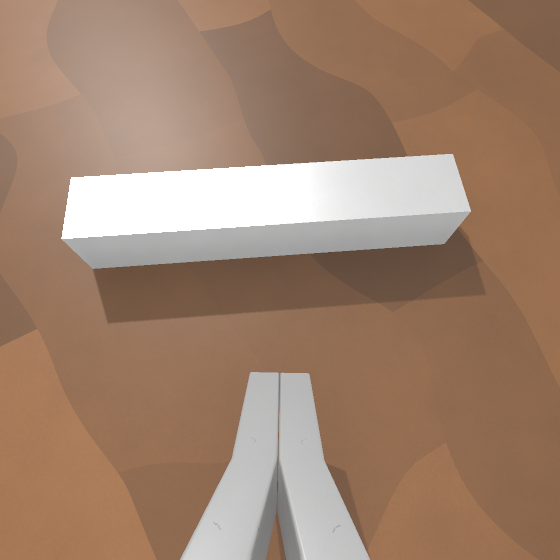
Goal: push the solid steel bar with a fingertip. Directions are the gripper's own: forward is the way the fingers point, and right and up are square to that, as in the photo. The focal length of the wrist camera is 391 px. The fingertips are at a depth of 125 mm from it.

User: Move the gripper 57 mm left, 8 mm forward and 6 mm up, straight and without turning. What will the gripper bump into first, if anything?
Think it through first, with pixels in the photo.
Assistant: Path of the gripper's tip: (279, 399) to (106, 363)
Height above the table: 21 mm to 21 mm
Nothing is in the way.
Answer: Nothing
